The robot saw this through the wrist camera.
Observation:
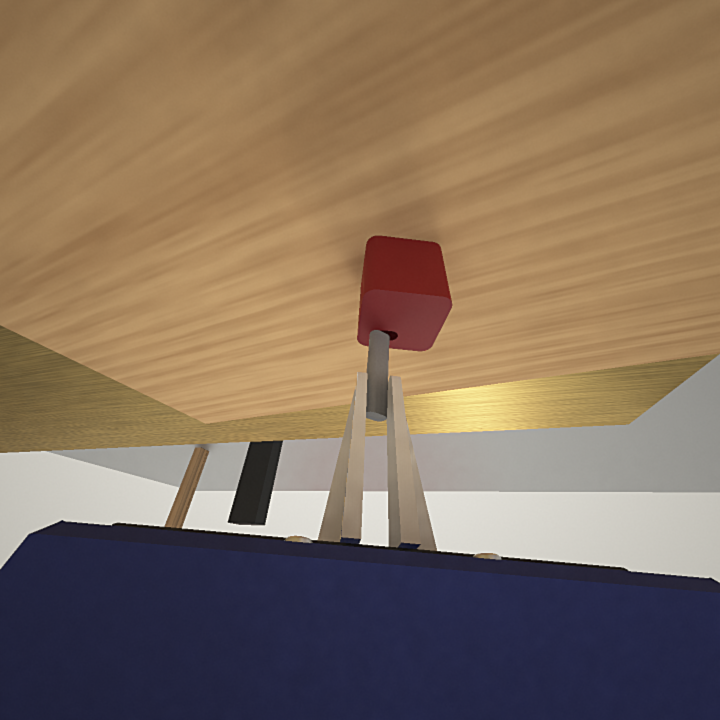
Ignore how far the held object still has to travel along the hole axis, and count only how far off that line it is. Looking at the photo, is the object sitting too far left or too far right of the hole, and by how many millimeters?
Too far left, 3 mm

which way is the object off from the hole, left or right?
left

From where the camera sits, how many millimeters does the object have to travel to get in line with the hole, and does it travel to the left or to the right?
3 mm, to the right

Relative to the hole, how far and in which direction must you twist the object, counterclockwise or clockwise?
Twist it 26° counterclockwise.

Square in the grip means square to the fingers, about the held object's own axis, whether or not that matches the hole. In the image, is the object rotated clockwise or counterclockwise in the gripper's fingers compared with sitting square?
clockwise

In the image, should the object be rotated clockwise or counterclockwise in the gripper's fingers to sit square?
counterclockwise

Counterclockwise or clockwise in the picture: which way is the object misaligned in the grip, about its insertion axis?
clockwise

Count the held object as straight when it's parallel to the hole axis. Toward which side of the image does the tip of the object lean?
Right

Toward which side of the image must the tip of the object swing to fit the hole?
Left
